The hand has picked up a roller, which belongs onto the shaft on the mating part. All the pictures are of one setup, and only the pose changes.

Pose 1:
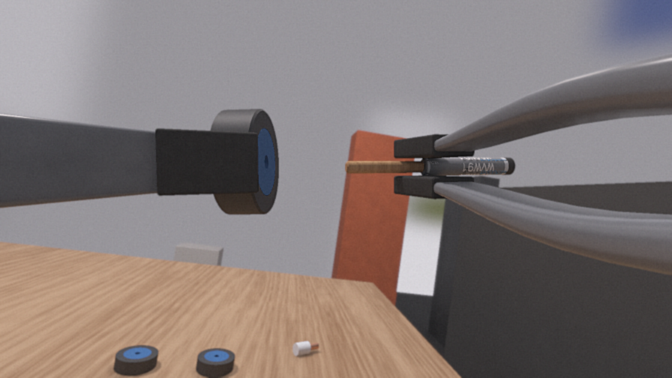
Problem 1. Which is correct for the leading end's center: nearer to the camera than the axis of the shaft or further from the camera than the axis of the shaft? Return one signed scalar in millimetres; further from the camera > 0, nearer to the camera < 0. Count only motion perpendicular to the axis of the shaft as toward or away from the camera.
-0.6
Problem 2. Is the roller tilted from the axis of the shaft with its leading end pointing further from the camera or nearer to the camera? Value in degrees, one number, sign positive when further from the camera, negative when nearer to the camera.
-18
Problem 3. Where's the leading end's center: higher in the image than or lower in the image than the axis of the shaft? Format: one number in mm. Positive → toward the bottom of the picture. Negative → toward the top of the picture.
-2.5
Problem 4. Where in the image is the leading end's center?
(266, 162)

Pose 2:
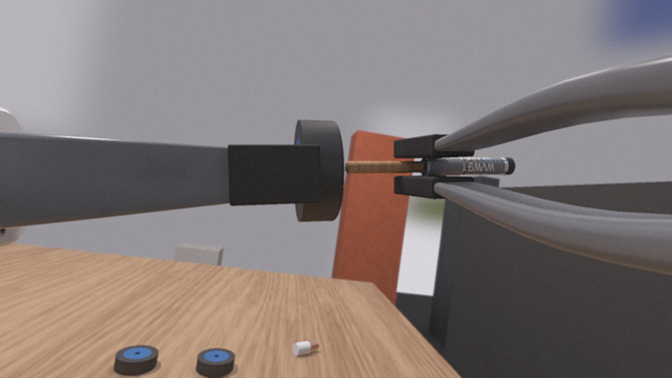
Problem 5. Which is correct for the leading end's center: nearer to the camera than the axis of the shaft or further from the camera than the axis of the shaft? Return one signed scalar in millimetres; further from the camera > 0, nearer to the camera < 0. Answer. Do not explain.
0.3
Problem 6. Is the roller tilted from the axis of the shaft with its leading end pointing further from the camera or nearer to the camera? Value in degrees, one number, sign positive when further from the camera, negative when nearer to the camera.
0
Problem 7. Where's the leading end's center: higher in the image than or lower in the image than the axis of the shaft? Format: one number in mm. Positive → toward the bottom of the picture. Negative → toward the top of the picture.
1.6
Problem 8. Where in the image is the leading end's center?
(333, 171)

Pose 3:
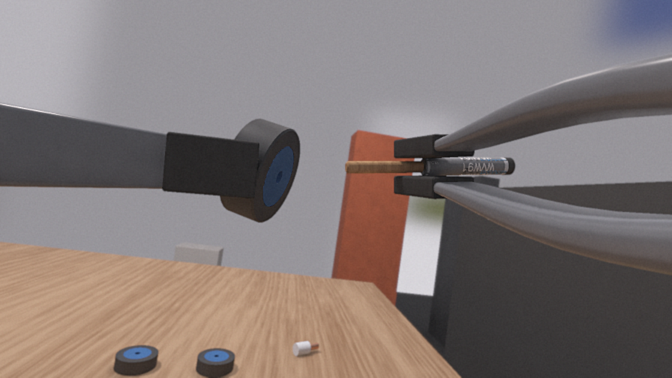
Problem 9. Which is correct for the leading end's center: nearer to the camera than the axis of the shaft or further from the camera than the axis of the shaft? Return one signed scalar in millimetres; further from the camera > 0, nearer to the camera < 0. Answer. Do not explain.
6.1
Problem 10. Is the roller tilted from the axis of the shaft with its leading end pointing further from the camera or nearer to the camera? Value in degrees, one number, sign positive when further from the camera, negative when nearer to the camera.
-26
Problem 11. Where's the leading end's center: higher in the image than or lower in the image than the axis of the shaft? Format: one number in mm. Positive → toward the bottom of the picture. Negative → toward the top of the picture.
4.0
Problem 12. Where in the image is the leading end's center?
(279, 177)

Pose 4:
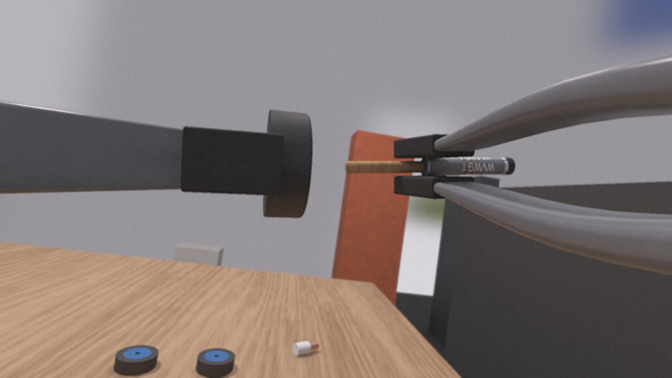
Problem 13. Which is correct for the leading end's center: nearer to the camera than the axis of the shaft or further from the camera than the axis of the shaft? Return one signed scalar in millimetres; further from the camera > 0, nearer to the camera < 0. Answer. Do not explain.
-3.4
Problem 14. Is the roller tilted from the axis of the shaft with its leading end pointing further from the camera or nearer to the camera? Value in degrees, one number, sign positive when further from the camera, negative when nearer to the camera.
1
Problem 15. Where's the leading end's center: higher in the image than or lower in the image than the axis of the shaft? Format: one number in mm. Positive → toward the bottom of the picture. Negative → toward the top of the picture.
-0.6
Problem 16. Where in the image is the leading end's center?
(303, 166)

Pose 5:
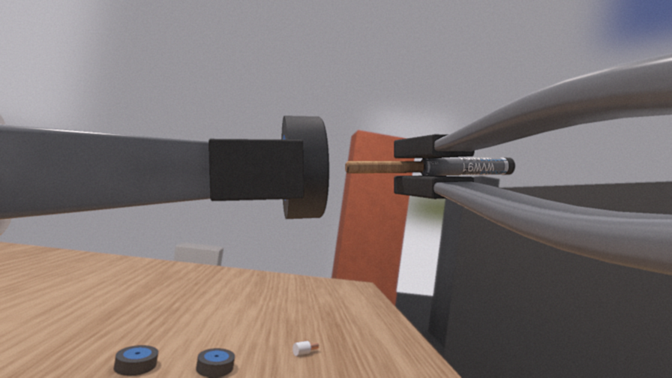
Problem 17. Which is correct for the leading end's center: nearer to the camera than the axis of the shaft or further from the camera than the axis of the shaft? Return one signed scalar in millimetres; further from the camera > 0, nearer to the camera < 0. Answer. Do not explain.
0.0
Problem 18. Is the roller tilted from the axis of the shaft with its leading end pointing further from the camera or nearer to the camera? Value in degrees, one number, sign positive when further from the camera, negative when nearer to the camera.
0
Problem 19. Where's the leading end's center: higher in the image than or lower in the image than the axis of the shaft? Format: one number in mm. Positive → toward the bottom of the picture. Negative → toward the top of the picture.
0.0
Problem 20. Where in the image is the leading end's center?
(319, 167)

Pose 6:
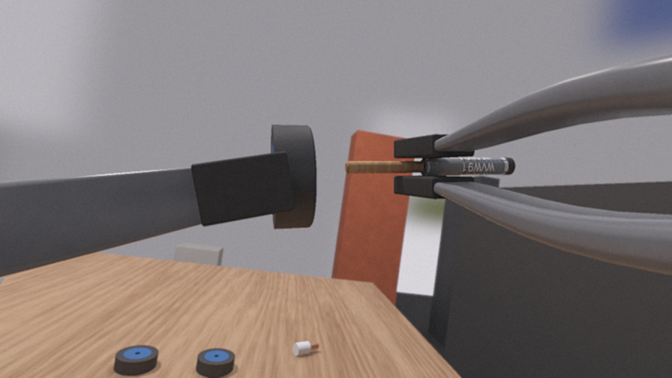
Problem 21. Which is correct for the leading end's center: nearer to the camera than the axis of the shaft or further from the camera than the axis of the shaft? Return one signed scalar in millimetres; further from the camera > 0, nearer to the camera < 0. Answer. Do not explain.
-0.5
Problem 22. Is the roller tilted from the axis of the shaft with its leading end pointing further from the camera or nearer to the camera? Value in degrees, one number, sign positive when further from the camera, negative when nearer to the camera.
0
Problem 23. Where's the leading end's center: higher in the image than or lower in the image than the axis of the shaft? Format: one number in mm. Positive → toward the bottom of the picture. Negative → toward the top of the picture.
3.9
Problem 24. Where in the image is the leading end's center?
(308, 176)

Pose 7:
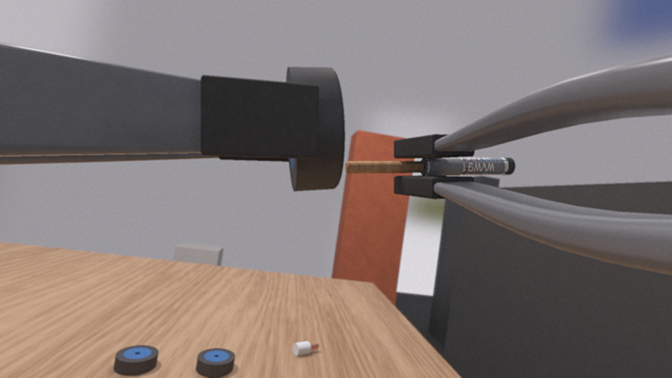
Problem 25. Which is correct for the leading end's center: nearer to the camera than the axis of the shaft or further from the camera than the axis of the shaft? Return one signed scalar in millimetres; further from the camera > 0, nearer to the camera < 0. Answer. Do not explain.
-22.8
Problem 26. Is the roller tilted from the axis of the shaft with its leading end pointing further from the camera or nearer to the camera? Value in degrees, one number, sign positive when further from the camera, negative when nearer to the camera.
-1
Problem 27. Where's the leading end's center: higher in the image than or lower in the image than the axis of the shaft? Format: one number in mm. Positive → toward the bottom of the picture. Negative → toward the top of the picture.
-15.1
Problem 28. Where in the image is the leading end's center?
(332, 130)

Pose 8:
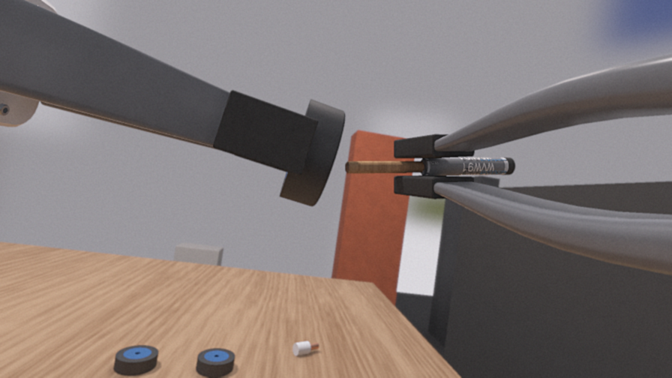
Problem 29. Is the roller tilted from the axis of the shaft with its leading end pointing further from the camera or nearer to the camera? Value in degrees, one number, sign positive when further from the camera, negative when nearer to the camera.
-4
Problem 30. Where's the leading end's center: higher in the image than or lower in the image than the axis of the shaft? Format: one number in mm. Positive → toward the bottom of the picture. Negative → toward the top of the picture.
-3.5
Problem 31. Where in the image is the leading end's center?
(328, 159)
